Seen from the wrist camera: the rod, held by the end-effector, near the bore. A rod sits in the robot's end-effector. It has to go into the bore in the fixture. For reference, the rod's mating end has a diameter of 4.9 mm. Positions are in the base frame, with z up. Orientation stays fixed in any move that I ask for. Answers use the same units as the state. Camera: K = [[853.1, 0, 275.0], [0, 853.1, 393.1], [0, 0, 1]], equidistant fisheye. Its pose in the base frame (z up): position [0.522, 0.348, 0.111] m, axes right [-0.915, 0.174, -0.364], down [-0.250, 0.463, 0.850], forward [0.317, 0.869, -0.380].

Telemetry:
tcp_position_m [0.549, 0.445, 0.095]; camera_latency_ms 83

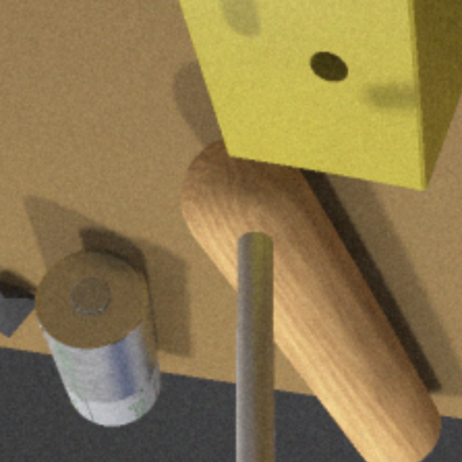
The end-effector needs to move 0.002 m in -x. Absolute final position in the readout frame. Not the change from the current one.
[0.547, 0.445, 0.095]
